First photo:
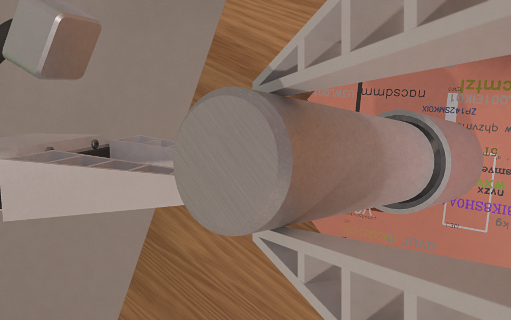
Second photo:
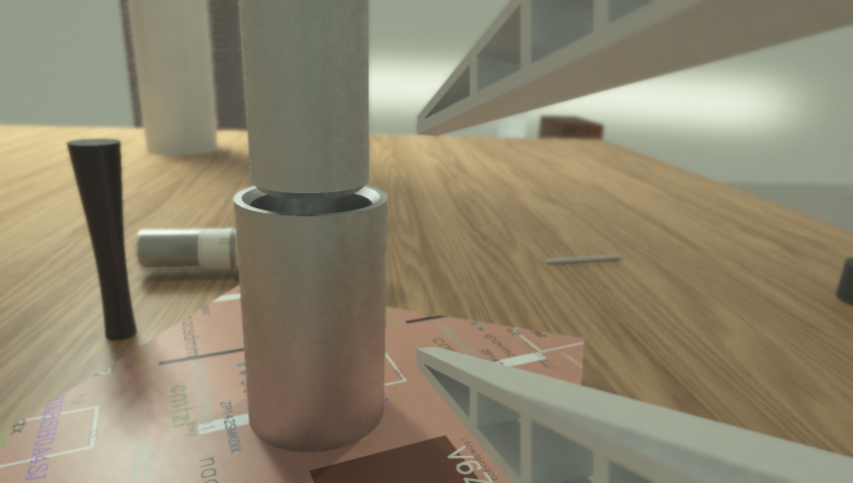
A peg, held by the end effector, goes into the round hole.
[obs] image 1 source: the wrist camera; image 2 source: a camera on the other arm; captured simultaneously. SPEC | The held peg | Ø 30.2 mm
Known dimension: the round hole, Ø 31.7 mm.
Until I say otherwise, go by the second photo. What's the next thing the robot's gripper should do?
It's lined up and straight, so guide it straight in.
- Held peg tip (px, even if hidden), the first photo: (394, 161)
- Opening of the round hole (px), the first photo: (396, 162)
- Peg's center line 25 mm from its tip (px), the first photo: (369, 161)
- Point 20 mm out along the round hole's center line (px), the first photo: (378, 162)
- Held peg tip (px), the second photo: (311, 186)
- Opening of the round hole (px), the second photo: (312, 195)
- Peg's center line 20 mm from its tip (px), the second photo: (308, 108)
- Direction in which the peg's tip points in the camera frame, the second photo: [-0.03, 0.95, 0.32]
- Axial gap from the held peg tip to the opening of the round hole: 2.5 mm
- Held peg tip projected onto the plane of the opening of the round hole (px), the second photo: (311, 196)
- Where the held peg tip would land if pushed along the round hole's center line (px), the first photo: (396, 161)
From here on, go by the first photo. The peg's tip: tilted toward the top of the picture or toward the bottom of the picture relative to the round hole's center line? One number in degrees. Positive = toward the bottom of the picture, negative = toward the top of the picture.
1
